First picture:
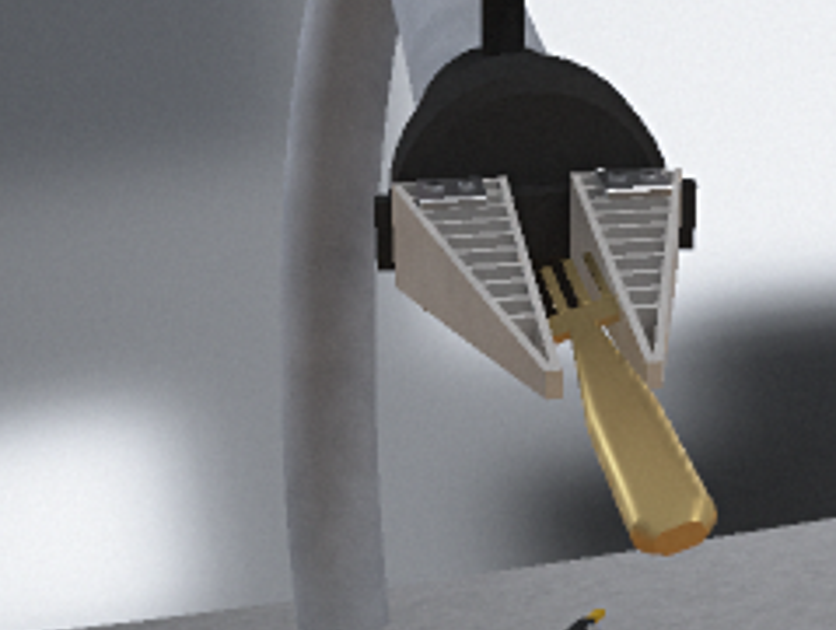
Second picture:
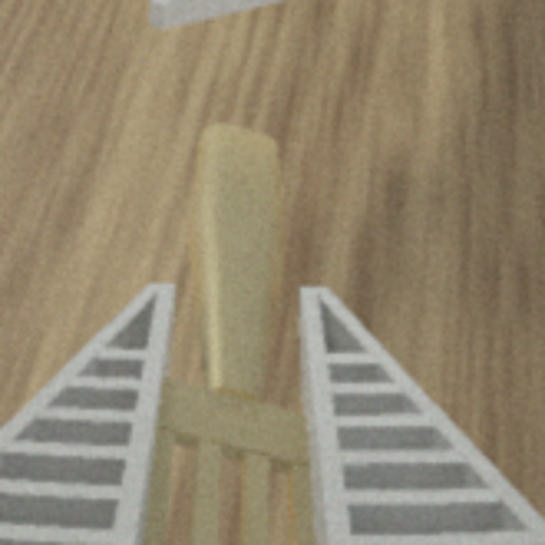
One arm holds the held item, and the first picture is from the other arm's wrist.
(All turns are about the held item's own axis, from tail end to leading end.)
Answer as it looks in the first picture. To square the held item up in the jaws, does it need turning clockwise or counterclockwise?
Clockwise
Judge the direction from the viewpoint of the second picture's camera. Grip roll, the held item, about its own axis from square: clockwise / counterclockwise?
Clockwise
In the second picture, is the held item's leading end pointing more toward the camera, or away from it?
Away
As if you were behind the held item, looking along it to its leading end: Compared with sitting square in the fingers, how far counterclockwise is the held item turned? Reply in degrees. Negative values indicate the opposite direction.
-17
